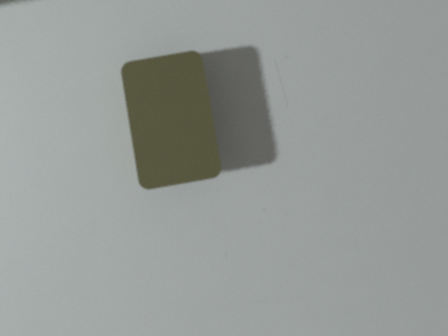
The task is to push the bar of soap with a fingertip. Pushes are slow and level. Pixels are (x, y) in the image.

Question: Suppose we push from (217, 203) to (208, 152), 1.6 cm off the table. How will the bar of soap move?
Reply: It slides, and turns counterclockwise by about 10° (seen from above).
